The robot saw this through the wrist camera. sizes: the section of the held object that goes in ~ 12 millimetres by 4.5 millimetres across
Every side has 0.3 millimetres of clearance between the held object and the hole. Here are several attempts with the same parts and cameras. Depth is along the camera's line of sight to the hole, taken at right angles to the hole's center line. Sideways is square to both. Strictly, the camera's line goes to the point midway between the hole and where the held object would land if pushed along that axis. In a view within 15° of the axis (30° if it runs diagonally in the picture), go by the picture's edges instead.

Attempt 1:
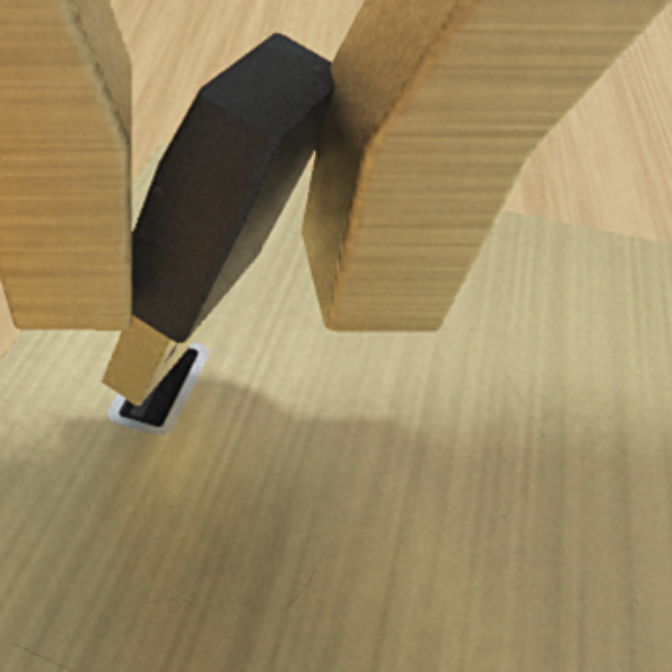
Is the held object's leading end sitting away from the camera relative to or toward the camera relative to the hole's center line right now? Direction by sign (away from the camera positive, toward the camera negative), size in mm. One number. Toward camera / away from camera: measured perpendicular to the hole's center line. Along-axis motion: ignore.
-2
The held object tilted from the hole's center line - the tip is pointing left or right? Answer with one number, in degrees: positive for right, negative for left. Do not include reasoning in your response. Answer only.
-16
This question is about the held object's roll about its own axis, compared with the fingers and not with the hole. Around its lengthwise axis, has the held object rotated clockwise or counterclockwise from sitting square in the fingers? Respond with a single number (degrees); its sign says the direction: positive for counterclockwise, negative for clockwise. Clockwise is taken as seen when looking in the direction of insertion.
-31
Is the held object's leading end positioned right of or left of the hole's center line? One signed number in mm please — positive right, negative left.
-1
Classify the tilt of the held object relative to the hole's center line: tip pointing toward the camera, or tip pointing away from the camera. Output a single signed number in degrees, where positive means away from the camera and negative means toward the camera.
4
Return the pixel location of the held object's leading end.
(148, 361)
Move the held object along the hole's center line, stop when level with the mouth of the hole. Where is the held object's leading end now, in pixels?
(147, 393)

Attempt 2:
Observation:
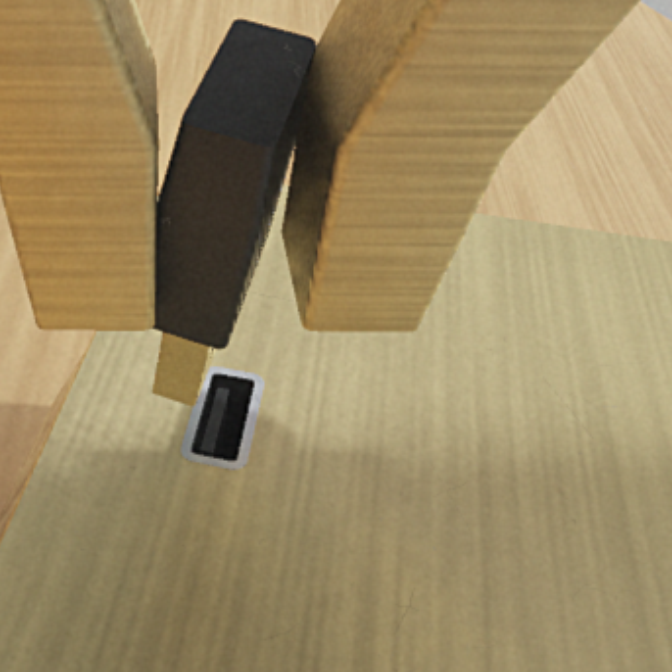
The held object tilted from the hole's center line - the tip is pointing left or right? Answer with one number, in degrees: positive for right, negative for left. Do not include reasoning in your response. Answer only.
-6
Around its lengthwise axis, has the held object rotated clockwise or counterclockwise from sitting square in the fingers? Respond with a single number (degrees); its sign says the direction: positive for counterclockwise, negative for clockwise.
-19
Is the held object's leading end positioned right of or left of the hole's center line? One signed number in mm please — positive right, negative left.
-4
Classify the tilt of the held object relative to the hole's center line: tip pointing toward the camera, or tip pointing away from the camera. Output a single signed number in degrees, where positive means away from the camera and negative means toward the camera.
7
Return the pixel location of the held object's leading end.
(190, 357)
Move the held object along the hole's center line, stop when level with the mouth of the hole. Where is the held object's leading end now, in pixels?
(186, 411)

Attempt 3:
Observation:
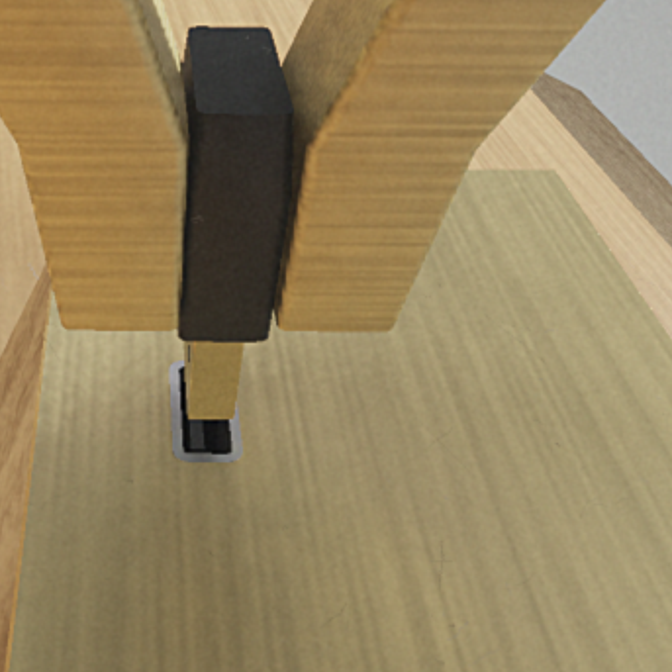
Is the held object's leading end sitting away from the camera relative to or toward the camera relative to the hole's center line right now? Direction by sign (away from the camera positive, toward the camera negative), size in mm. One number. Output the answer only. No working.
0
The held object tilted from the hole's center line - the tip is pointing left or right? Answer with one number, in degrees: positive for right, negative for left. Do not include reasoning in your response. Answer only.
0
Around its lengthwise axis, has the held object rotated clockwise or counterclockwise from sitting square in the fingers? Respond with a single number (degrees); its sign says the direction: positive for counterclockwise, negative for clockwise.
0
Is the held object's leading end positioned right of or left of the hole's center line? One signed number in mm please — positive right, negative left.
0
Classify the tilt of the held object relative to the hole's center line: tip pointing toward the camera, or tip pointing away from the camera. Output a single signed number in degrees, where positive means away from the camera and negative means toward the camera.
0
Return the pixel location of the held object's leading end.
(207, 376)
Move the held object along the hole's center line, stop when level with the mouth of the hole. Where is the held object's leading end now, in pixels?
(204, 408)

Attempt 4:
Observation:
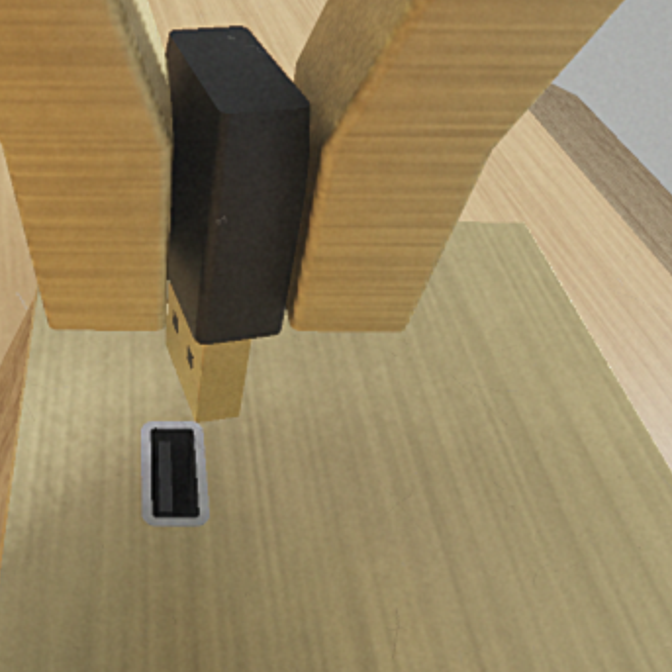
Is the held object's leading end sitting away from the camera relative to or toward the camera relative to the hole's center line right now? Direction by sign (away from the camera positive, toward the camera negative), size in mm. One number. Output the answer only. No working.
3
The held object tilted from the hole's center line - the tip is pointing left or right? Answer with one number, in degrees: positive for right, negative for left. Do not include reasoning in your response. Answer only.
-1
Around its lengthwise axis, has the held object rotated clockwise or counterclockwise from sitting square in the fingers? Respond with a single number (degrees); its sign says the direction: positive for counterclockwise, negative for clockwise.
13
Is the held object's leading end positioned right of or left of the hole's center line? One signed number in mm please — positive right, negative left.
2
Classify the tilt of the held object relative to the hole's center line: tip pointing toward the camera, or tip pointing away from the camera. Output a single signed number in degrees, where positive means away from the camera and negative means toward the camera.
-1
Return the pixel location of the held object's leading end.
(200, 379)
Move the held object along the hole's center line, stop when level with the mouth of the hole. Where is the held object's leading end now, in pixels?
(193, 453)

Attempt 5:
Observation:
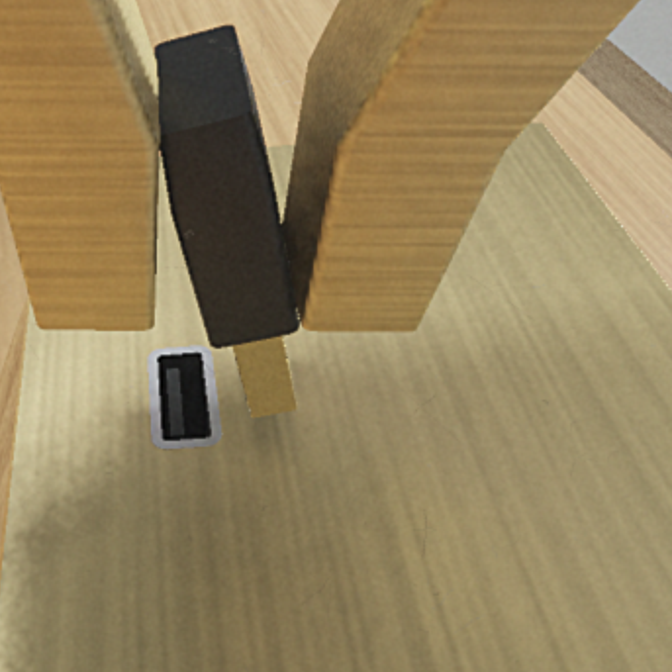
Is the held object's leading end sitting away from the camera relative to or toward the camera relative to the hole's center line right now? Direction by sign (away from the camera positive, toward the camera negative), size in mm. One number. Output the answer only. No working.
0
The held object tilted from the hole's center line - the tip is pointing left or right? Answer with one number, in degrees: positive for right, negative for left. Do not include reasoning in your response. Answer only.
10
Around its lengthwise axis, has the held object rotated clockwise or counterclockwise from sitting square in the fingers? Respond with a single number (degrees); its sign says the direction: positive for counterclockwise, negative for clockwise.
0
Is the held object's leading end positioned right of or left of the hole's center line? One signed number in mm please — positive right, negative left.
9
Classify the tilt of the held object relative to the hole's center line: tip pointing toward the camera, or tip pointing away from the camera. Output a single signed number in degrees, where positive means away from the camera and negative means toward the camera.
1
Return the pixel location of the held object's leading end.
(267, 371)
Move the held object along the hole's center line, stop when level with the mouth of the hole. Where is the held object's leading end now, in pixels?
(266, 393)

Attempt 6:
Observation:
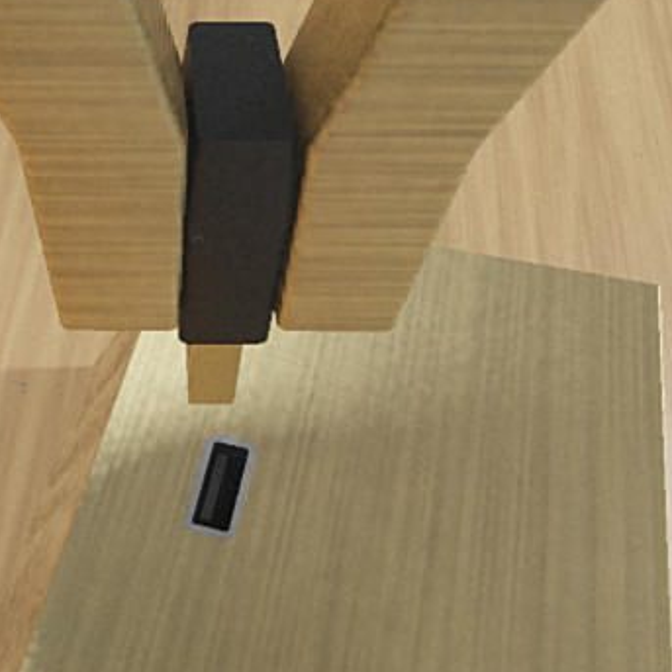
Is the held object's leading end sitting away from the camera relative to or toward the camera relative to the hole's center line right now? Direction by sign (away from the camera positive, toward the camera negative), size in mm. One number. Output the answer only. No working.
1
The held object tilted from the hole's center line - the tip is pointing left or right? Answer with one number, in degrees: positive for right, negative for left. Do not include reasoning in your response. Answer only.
-3
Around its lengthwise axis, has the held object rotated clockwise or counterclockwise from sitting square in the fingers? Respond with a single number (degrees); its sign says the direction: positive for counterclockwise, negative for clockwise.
0
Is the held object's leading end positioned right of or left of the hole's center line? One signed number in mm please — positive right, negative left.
-2
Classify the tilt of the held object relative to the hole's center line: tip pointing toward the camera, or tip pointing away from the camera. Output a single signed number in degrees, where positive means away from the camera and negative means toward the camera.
-5
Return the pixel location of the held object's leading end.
(207, 358)
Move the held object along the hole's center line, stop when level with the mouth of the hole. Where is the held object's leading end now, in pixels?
(205, 481)

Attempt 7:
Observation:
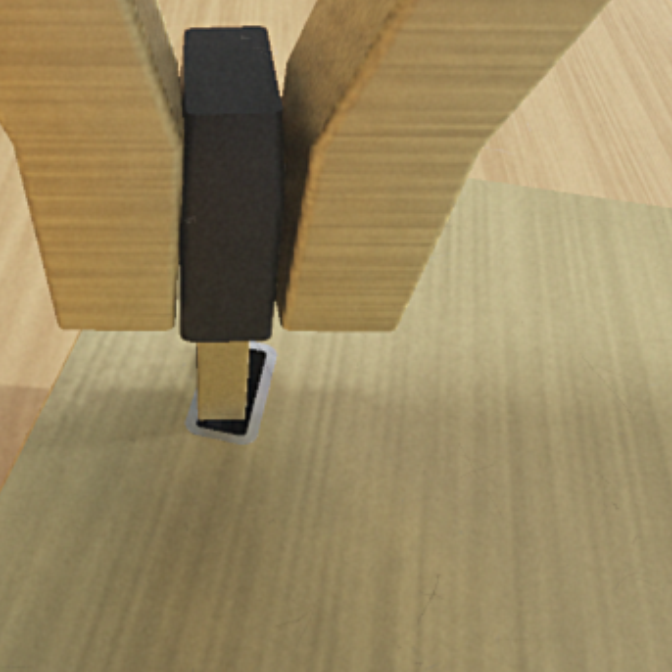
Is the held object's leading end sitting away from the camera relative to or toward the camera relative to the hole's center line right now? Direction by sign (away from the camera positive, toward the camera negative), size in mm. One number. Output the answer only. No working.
1
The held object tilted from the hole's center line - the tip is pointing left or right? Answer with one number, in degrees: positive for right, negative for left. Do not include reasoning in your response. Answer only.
3
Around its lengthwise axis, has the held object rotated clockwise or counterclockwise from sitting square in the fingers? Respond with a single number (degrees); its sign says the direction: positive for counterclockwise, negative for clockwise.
-2
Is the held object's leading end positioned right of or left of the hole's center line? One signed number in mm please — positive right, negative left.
-2
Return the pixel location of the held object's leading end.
(218, 377)
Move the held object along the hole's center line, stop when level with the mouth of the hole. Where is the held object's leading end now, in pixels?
(218, 382)

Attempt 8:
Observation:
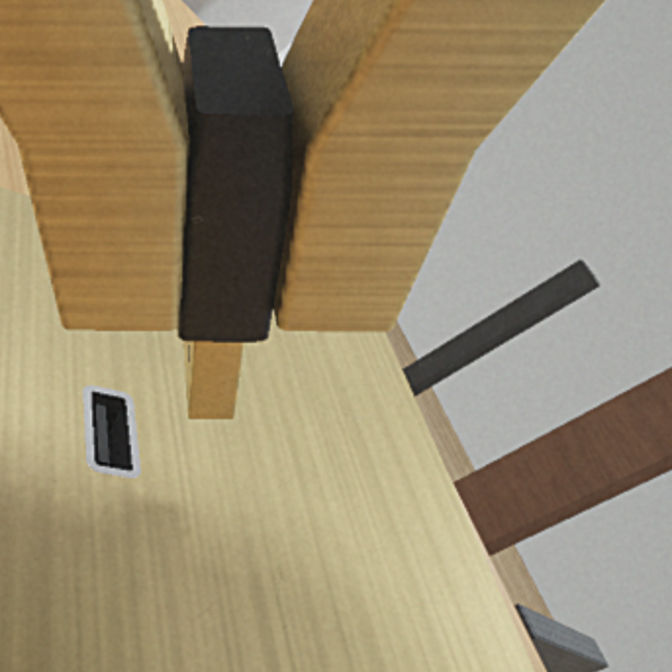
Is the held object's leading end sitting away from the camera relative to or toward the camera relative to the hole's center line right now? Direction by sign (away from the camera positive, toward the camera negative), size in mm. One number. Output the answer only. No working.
-9
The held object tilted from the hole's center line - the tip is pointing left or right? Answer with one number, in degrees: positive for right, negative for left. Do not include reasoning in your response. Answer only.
19
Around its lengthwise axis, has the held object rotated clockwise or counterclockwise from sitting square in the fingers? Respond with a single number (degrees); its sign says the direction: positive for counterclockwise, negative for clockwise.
0
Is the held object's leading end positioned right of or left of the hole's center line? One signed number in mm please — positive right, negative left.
6
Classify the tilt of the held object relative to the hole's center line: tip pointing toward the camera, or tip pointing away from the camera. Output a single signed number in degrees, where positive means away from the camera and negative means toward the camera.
10
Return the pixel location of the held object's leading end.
(207, 376)
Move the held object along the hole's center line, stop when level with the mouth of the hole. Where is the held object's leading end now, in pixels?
(130, 501)
